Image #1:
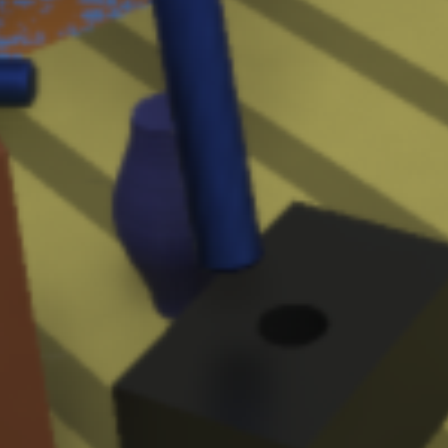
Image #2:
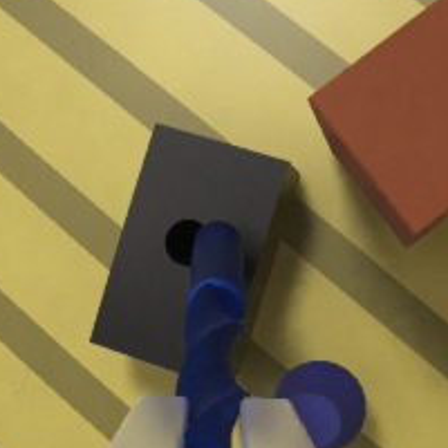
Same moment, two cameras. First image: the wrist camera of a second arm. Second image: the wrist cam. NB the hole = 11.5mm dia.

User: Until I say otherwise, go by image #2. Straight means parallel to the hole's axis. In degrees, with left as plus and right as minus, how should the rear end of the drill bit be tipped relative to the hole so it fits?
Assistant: +10°
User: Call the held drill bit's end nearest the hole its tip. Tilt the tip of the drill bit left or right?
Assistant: Right
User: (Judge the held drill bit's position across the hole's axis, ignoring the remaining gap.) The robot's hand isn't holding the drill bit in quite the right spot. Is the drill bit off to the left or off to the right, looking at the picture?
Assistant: It's off to the right.
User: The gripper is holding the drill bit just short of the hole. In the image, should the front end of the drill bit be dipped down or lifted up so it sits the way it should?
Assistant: down
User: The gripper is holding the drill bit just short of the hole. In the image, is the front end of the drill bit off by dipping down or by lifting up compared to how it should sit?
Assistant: up
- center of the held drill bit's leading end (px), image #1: (231, 265)
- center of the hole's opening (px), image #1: (292, 325)
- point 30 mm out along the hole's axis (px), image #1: (281, 169)
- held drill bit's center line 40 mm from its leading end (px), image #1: (189, 19)
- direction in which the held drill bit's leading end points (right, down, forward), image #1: [0.15, 0.96, 0.24]
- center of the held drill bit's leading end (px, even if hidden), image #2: (217, 242)
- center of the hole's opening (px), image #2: (187, 242)
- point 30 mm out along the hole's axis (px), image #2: (156, 238)
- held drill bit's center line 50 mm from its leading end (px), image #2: (215, 316)
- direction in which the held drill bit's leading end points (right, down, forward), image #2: [-0.05, -0.29, 0.96]
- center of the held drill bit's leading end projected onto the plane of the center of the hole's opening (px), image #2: (226, 244)
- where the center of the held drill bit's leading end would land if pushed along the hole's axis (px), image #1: (236, 318)
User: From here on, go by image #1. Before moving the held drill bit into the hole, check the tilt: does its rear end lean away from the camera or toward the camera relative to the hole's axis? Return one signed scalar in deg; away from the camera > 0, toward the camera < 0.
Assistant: 19
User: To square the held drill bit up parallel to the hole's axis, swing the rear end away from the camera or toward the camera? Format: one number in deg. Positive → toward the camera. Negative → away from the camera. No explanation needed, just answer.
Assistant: 19
